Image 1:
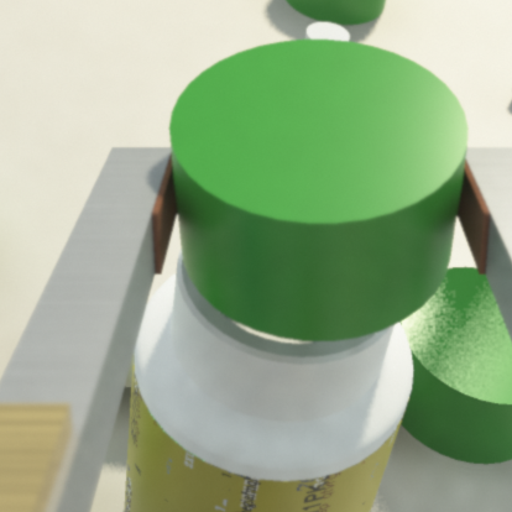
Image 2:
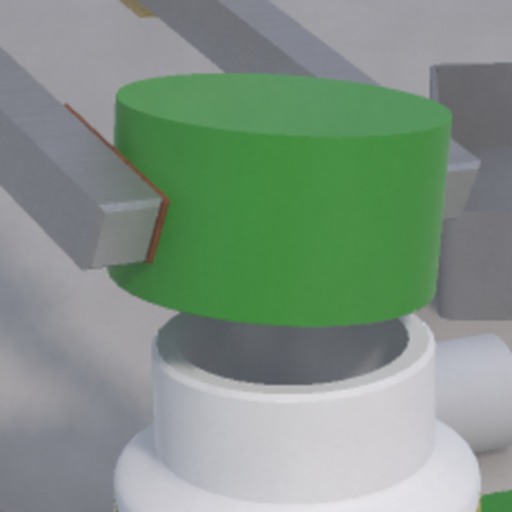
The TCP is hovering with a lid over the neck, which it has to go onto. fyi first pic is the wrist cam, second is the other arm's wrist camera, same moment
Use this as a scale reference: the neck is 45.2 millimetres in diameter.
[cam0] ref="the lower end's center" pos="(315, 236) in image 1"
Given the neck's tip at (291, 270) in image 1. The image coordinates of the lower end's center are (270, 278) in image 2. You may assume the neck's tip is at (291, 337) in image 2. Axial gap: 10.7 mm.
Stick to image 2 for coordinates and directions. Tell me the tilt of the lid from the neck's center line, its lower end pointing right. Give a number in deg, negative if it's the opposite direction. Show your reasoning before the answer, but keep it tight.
Lower end at (270, 278)
20 mm back along its center line: (279, 154)
If it were straight, that would be at (266, 157)
The difference has a component of 12.4 px right
At about 6.51 px/mm, that's 12.4 / 6.51 = 1.9 mm
Its rear end leans asin(1.9 / 20) = 5° that way, so its lower end points left
Answer: -5

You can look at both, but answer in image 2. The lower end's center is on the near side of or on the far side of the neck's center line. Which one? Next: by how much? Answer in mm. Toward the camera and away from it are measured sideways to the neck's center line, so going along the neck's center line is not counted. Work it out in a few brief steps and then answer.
Image 2: lower end at (270, 278), neck at (291, 337)
Image 1: lower end at (315, 236), neck at (291, 270)
Let g be the gap along the axis, d the offset away from image 2's camera, and s the offset to the right in image 2
s ≈ -3.2 mm
In image 2 it looks 9.3 mm out along the axis: 0.92 g + 0.39 d = 9.3
In image 1 it looks 7.2 mm out along the axis: 0.71 g - 0.61 d + 0.36 s = 7.2
Solving: g = 10.7 mm, d = -1.3 mm
Answer: 1.3 mm to the near side

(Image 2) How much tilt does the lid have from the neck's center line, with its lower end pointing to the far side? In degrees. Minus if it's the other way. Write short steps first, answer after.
Lower end at (270, 278)
20 mm back along its center line: (279, 154)
If it were straight, that would be at (266, 157)
The difference has a component of 4.0 px to the far side
At about 1.98 px/mm, that's 4.0 / 1.98 = 2.0 mm
Its rear end leans asin(2.0 / 20) = 6° that way, so its lower end points to the near side
Answer: -6
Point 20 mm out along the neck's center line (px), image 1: (305, 194)
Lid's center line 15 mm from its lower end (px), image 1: (317, 177)
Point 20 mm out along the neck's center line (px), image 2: (288, 219)
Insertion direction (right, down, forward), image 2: [0.06, 0.94, 0.35]
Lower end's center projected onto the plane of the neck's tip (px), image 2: (271, 340)
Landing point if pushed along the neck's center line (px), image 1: (307, 275)
